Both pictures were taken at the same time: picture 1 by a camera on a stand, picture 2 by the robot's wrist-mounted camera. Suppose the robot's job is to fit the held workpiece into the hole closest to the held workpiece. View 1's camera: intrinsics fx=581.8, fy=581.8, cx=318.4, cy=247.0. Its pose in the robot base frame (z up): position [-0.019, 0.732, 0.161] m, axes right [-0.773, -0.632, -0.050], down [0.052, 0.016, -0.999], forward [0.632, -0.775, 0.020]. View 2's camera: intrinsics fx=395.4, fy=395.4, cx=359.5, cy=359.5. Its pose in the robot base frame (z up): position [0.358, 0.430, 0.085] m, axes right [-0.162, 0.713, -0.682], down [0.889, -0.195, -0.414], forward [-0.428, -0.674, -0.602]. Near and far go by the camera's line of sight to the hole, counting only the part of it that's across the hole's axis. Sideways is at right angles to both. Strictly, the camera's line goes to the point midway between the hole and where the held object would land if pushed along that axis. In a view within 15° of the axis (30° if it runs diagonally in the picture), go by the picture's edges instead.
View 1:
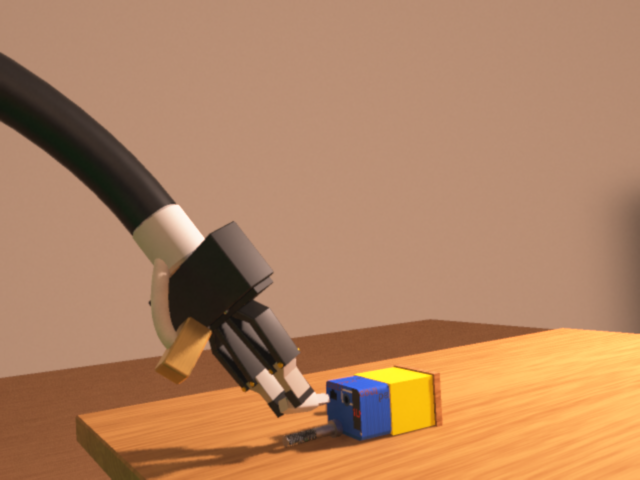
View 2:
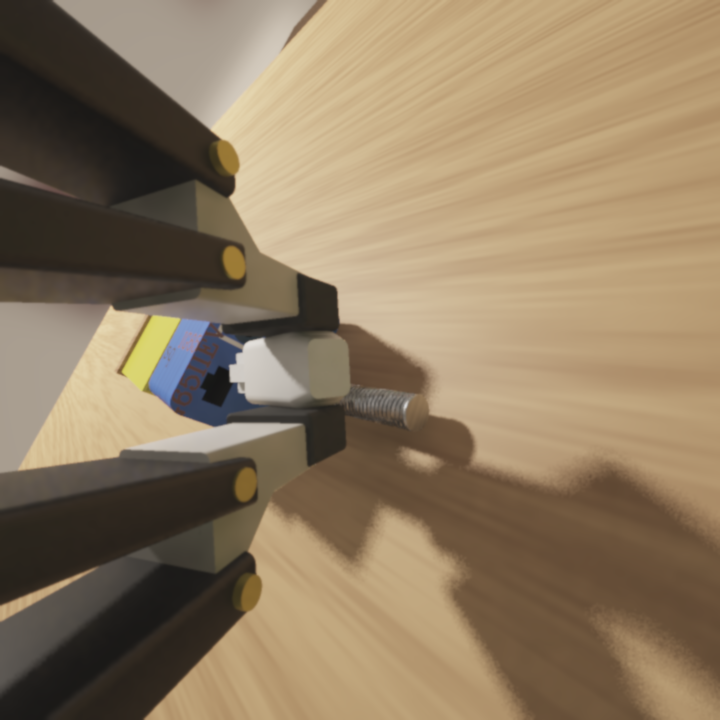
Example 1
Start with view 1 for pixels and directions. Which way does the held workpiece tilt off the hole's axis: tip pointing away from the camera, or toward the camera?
away
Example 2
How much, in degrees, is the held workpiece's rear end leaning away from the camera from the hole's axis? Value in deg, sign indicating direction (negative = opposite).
-9.3
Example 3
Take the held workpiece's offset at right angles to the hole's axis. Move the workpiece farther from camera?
Yes
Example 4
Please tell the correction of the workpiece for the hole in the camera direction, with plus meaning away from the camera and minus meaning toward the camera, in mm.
+7.0 mm
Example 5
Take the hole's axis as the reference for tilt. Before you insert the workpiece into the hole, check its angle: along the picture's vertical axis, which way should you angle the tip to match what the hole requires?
Up
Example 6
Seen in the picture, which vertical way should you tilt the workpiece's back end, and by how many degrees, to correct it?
Down, 3.1°
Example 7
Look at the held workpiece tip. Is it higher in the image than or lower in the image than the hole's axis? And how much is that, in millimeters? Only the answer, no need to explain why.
lower, 2.6 mm
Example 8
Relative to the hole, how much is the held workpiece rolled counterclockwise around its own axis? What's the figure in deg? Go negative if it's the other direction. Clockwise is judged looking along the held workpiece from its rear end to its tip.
26.8
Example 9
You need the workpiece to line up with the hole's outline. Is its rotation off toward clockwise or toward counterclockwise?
It's off toward counterclockwise.
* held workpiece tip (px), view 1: (325, 400)
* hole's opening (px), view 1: (333, 395)
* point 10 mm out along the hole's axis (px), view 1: (324, 397)
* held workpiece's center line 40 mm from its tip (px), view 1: (289, 404)
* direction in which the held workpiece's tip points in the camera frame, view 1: [0.78, 0.07, 0.62]
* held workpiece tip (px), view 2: (247, 372)
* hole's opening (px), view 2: (220, 386)
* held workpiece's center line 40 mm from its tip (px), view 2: (313, 368)
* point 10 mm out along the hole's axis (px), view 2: (231, 392)
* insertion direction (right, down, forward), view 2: [-0.61, -0.12, 0.78]
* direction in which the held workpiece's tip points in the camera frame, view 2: [-0.60, 0.05, 0.80]
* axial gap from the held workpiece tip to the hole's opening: 13.2 mm
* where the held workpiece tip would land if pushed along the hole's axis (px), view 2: (232, 366)
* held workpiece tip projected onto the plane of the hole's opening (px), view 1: (337, 397)
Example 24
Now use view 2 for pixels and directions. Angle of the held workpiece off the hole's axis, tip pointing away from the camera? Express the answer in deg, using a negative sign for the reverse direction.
5.5
